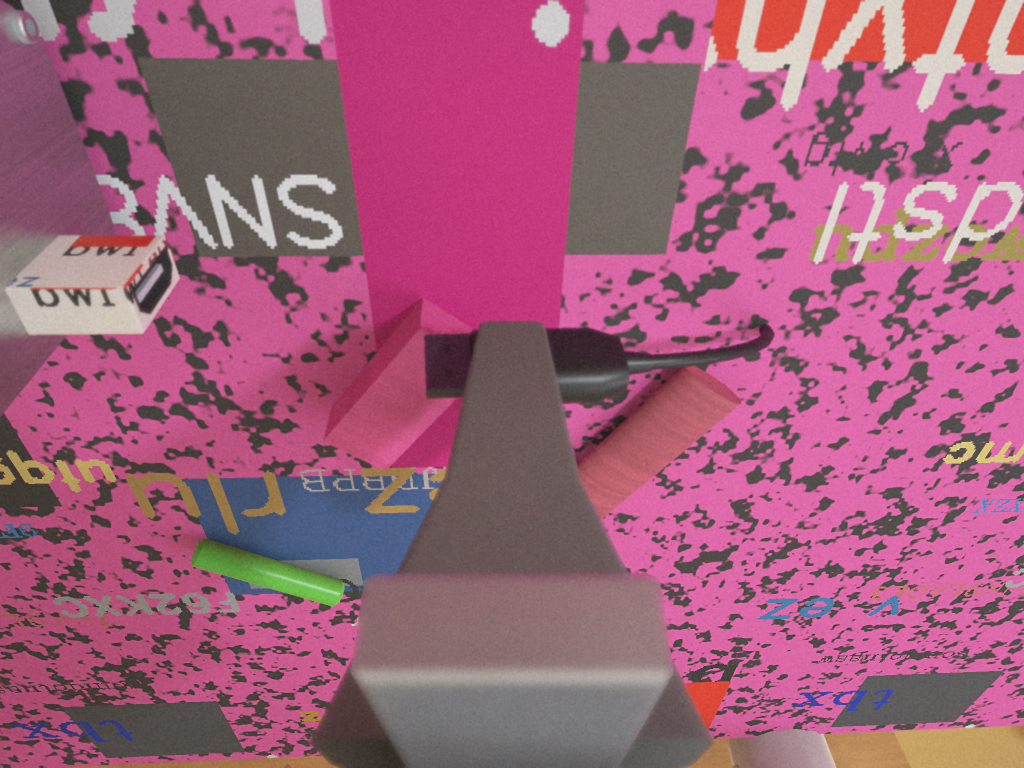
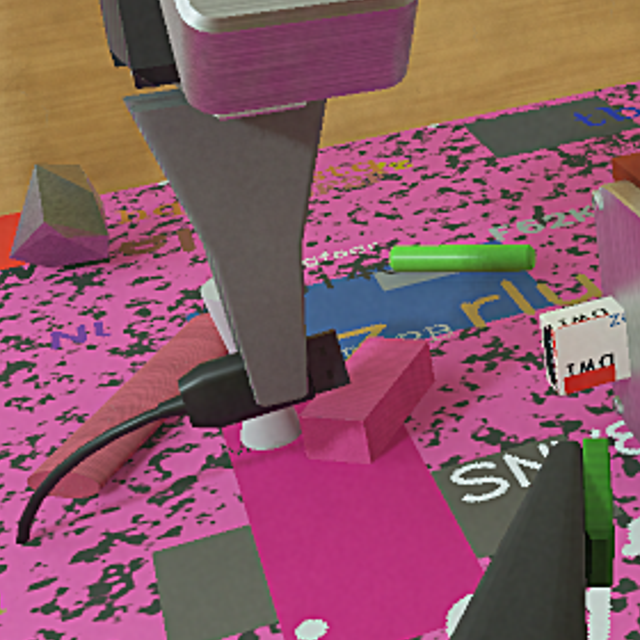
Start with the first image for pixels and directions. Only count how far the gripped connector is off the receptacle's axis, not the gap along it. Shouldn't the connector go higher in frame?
Yes
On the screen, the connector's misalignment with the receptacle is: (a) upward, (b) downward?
(b) downward
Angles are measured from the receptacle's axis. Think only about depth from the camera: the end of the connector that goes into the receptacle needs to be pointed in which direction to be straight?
Away from the camera
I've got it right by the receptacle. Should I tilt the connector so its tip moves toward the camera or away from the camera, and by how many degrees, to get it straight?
Tip away from the camera, 4.8°
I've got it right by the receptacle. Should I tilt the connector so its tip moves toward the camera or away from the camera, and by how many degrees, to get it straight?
Tip away from the camera, 4.8°
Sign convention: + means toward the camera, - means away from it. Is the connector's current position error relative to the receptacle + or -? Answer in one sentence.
The error is -.
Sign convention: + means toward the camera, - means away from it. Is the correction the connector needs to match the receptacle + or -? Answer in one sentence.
The correction is +.
